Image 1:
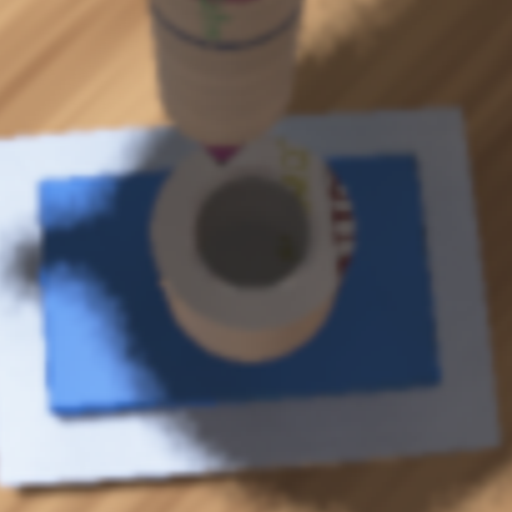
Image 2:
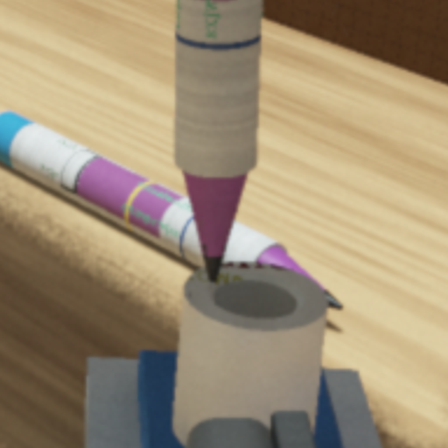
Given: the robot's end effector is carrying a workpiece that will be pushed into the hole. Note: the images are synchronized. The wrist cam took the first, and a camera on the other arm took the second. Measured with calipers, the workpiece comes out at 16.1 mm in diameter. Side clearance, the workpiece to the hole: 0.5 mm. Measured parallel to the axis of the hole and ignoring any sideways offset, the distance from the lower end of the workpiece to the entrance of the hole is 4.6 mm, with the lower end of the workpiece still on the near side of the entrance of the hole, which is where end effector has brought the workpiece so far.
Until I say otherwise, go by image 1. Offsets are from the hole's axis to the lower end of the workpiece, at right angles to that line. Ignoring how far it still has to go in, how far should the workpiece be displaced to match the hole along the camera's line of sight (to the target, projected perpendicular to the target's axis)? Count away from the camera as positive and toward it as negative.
-9 mm

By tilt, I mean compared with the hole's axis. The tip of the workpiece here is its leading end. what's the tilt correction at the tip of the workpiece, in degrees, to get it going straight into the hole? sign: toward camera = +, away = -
-3.2°

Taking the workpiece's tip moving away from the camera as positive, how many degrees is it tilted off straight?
-3.2°

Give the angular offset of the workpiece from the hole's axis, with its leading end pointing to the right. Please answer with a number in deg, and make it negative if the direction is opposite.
-1.3

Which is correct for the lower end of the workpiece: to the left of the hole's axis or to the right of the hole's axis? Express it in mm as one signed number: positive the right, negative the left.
-4

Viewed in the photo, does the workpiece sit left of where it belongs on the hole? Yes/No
Yes
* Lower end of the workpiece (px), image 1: (222, 160)
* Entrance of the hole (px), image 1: (252, 229)
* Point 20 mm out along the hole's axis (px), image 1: (254, 190)
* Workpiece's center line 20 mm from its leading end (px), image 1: (223, 103)
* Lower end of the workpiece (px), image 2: (212, 280)
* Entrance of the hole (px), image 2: (255, 294)
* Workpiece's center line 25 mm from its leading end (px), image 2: (215, 165)
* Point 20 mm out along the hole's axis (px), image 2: (264, 205)
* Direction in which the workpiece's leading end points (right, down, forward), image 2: [0.02, 0.94, 0.35]
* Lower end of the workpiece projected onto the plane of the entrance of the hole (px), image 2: (211, 301)
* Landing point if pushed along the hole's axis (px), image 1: (223, 170)
